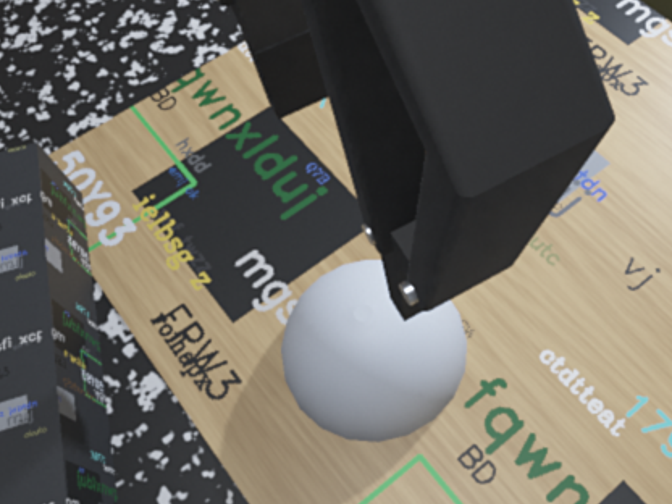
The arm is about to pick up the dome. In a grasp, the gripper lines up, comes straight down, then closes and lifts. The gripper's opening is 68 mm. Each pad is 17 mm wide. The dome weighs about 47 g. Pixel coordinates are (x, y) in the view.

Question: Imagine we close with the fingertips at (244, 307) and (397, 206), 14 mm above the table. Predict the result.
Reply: A finger catches its edge, and pushes it aside.
